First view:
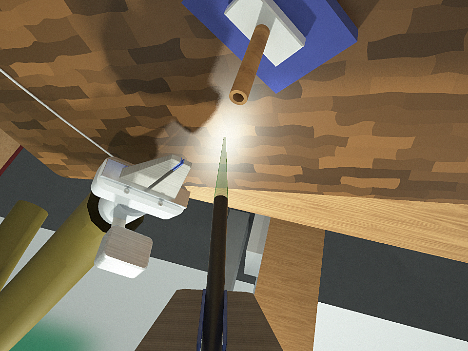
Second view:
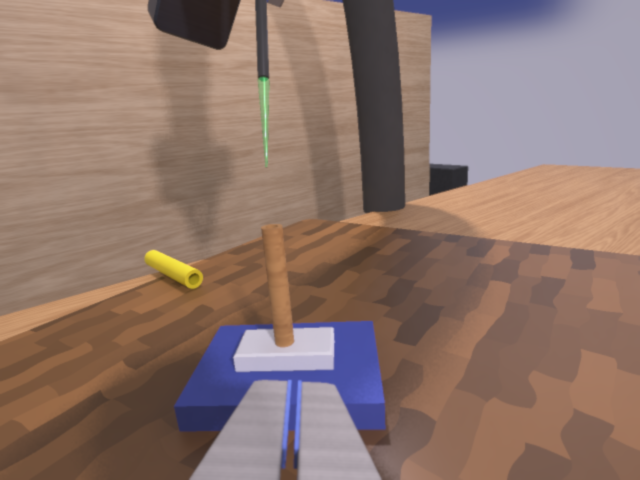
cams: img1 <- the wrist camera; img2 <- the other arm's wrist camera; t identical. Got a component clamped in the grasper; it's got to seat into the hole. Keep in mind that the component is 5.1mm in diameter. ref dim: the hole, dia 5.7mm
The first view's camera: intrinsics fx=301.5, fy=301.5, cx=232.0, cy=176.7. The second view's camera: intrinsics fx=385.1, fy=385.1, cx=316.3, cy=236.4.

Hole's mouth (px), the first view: x=238, y=97
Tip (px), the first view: x=224, y=137
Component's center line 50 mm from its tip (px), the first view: x=219, y=225
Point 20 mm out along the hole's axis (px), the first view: x=227, y=126
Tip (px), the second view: x=266, y=167
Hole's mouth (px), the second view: x=271, y=226
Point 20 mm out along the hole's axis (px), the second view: x=266, y=181
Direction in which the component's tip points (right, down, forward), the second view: [0.04, 1.00, -0.05]
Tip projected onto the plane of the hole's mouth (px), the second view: x=273, y=226
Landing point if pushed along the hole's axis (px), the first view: x=238, y=98
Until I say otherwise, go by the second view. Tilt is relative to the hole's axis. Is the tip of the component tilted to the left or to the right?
The tip is tilted to the left.
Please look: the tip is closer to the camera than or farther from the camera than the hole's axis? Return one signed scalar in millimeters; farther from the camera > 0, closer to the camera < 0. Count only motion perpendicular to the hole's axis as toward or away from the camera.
-0.5
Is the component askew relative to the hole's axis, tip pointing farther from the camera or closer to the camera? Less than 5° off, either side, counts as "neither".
Closer
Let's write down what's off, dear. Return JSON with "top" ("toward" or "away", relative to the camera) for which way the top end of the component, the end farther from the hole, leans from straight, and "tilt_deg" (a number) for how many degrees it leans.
{"top": "away", "tilt_deg": 19.4}
